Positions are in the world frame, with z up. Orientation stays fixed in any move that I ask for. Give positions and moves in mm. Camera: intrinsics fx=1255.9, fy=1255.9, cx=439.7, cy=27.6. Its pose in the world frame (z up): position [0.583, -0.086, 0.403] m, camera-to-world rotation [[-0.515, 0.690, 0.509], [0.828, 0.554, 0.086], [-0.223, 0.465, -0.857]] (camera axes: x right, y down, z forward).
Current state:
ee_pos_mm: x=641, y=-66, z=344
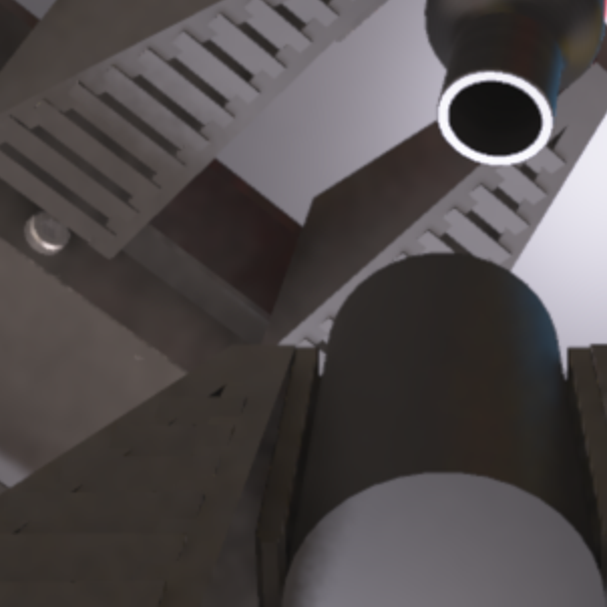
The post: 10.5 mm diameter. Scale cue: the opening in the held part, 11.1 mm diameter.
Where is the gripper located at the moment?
x=641, y=-66, z=344
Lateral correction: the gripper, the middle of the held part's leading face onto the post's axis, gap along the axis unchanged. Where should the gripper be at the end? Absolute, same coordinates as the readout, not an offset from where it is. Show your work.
Now at x=641, y=-66, z=344
Move by x=1, y=1, z=0
x: 641 + 1 = 642
y: -66 + 1 = -65
z: 344 + 0 = 344
=> x=642, y=-65, z=344
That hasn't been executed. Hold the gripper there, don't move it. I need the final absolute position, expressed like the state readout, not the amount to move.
x=641, y=-66, z=344
